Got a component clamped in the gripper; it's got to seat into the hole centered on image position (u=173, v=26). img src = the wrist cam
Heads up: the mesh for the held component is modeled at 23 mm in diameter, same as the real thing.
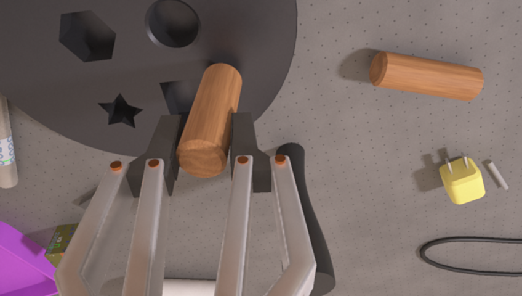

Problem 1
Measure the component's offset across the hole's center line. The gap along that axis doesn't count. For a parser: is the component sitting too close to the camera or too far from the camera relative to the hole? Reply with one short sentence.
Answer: It is too far from the camera.
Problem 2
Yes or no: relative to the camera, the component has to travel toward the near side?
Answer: Yes
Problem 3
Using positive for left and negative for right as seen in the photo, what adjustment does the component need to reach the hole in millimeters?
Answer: +32.7 mm
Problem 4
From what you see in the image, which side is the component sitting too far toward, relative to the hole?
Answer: The right
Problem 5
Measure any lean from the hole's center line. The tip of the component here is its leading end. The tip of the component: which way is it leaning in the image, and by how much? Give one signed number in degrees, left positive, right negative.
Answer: -6°
